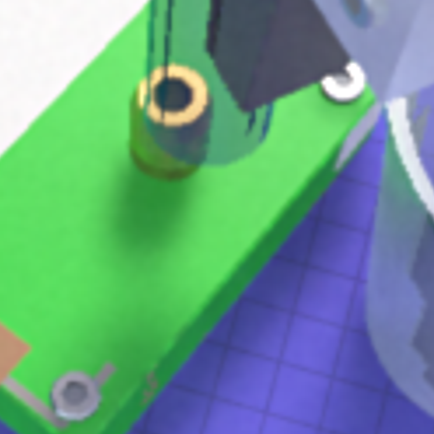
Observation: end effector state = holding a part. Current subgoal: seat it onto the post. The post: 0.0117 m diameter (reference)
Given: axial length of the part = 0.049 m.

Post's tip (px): [173, 94]
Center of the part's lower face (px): [207, 111]
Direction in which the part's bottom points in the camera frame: [-0.03, 0.45, 0.89]
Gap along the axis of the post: 8.7 mm
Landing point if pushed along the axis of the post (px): [203, 143]
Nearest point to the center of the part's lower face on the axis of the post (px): [176, 61]
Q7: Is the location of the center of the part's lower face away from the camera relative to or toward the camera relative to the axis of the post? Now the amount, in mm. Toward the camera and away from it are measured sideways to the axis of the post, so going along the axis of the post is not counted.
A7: 6.9 mm toward
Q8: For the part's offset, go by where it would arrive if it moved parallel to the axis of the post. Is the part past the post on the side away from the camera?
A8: No
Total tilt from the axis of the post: 2 degrees
